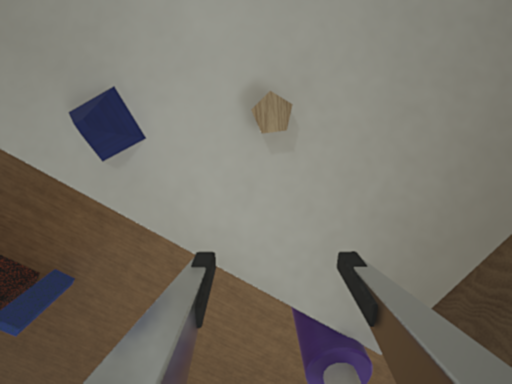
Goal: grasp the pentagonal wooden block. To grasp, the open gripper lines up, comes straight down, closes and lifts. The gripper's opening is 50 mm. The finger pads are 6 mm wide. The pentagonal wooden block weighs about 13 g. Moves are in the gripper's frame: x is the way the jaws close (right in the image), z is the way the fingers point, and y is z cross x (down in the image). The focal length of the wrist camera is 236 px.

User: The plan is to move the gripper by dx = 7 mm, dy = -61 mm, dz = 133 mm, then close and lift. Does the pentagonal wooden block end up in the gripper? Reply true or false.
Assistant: false
